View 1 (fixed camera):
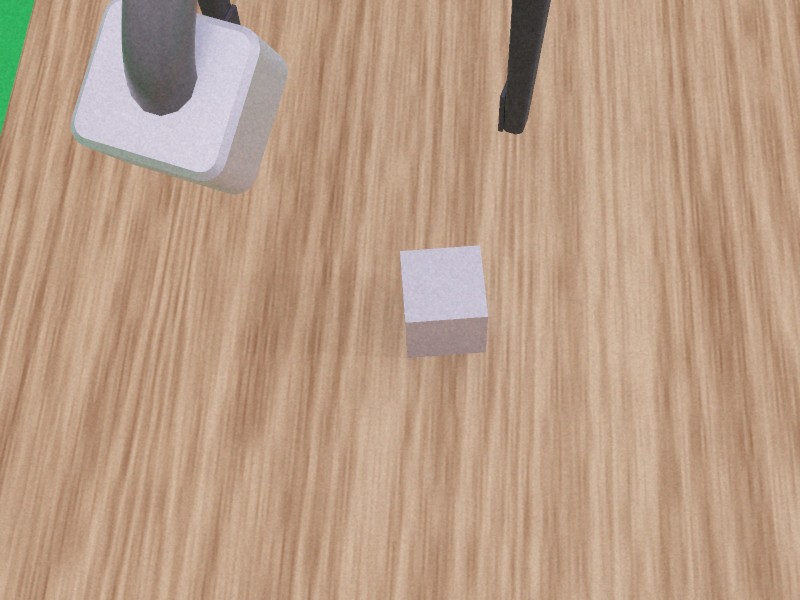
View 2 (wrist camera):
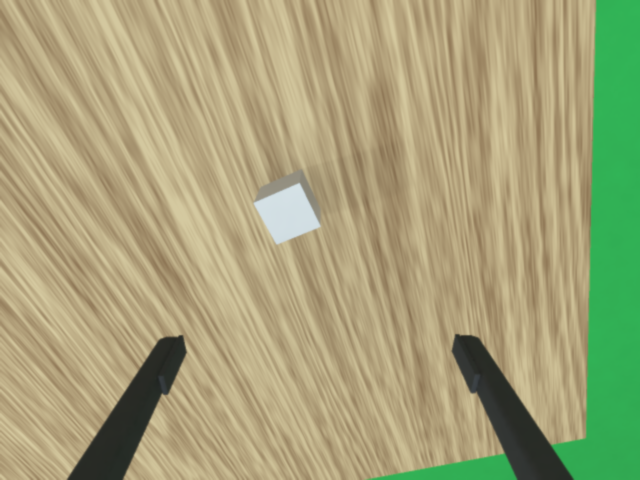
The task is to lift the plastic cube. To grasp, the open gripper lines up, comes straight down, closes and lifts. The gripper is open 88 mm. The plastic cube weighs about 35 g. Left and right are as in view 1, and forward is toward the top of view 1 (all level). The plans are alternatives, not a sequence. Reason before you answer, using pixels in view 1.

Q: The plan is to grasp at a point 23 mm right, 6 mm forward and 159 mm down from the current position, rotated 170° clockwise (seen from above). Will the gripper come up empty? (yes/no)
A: Open fingertips: (341, 289) and (542, 318)
Their height above the table: 11 mm
Way in: clear.
The fingers overlap it by 23 mm from their tips.
Width at the pads: 36 mm
Once gripped, the pads press on it about 15° from head-on.
Weight: about 35 g
Center of mass: (443, 302), 2 mm horizontally from the middle of where it's gripped
The pads can hold that.
Answer: no

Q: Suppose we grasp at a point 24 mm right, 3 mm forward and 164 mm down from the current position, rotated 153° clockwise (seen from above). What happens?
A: Open fingertips: (343, 327) and (543, 302)
Their height above the table: 6 mm
Way in: clear.
The fingers overlap it by 28 mm from their tips.
Width at the pads: 33 mm
Once gripped, the pads press on it head-on.
Weight: about 35 g
Center of mass: (443, 302), 1 mm horizontally from the middle of where it's gripped
The pads can hold that.
Answer: It's held firmly, and lifts cleanly.

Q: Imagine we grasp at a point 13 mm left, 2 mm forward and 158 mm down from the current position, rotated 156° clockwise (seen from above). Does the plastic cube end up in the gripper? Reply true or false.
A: Open fingertips: (256, 318) and (460, 303)
Their height above the table: 12 mm
Way in: a finger hits the plastic cube at (462, 287).
Answer: false
